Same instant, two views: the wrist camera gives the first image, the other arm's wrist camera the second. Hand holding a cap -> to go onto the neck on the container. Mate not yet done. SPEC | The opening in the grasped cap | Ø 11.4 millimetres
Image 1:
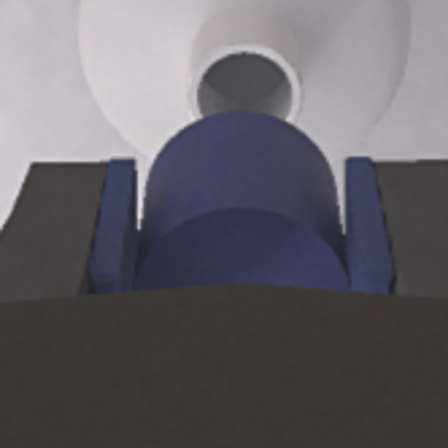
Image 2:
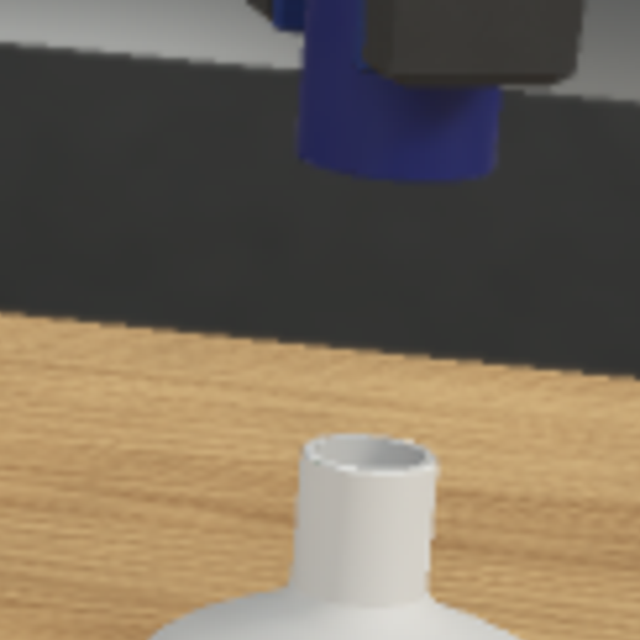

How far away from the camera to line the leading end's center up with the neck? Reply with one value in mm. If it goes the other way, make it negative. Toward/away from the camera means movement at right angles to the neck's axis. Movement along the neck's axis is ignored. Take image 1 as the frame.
0.1
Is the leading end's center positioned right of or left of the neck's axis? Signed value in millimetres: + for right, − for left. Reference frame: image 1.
-0.4
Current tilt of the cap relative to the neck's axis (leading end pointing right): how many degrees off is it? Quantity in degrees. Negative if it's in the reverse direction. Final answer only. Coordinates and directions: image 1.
0.0
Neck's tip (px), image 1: x=244, y=97
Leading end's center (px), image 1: x=240, y=199
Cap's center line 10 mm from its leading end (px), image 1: x=241, y=259
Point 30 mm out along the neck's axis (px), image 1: x=247, y=251
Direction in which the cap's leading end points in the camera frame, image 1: [0.03, -0.30, 0.95]
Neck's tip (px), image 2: x=369, y=452
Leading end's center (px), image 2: x=394, y=162
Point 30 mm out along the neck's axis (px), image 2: x=403, y=41
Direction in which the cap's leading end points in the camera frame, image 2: [-0.07, 0.97, 0.24]
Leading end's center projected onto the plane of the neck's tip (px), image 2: x=371, y=454
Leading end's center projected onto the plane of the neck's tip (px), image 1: x=239, y=96
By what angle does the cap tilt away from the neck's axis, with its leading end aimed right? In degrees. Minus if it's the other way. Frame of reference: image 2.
0.0
